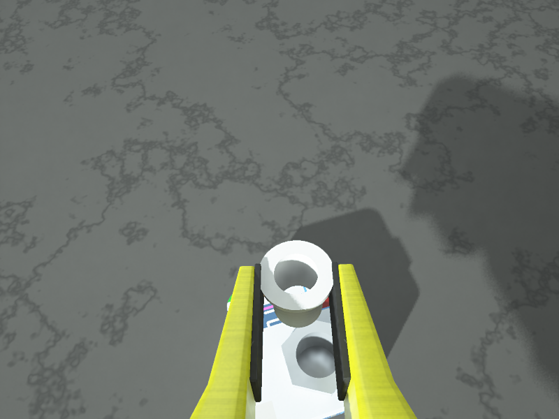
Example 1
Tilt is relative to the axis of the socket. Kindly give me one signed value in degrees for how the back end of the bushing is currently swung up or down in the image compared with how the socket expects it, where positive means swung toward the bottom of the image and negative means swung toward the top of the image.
-3°

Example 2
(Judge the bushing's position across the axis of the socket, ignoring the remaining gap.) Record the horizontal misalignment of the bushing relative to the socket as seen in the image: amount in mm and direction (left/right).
7.8 mm left

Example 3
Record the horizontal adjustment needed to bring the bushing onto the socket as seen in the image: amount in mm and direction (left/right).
7.8 mm right

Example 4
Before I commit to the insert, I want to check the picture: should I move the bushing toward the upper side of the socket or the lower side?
Move it toward the lower side in the picture.
